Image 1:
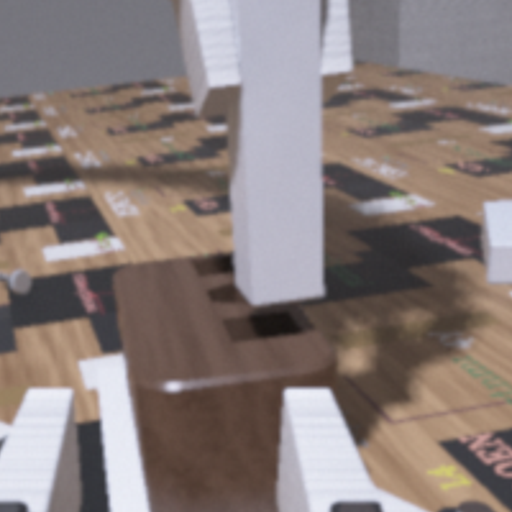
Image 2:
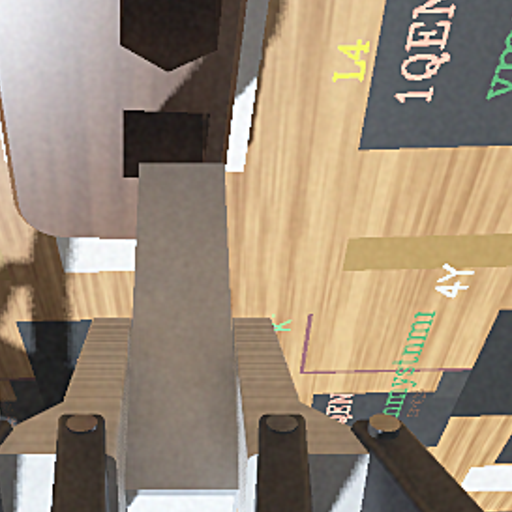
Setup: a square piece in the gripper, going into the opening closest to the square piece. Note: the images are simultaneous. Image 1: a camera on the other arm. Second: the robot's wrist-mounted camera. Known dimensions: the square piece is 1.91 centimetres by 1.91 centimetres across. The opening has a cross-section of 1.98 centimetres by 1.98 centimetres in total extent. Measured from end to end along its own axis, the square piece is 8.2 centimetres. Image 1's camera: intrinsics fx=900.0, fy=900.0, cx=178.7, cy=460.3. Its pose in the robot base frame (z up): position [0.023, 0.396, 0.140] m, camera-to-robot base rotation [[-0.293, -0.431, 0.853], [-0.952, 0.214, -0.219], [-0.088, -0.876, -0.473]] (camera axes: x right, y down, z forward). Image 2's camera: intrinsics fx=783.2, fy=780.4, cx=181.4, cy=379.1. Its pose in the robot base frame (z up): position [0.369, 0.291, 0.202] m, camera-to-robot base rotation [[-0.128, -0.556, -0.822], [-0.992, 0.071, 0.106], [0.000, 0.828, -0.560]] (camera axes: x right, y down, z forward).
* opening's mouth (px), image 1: [261, 326]
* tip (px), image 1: [278, 292]
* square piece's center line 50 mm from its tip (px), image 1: [271, 95]
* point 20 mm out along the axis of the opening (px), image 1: [258, 256]
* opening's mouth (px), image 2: [164, 146]
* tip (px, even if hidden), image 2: [181, 192]
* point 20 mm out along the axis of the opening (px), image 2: [163, 205]
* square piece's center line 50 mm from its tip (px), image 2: [181, 366]
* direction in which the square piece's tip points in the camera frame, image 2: [0.00, -0.83, 0.56]
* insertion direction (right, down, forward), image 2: [0.00, -0.83, 0.56]
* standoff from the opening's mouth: 10.6 mm
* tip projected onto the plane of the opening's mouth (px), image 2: [181, 162]
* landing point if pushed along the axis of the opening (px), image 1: [279, 329]

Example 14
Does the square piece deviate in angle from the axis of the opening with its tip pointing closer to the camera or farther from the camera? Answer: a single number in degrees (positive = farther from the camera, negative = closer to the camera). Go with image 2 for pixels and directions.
0

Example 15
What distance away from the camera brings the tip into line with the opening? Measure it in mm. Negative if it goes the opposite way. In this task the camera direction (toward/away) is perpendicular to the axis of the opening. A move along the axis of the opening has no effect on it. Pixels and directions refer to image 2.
-4.7

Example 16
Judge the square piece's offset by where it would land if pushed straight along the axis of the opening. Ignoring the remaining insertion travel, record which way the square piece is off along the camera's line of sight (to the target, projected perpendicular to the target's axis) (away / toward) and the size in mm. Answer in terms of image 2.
Away, 4.7 mm

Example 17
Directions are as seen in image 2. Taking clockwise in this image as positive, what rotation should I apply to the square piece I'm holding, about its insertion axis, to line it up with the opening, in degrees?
+3°

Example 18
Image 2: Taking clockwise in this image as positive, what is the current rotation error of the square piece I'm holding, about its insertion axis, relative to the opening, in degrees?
-3°

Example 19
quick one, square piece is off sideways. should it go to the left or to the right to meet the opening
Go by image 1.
to the left
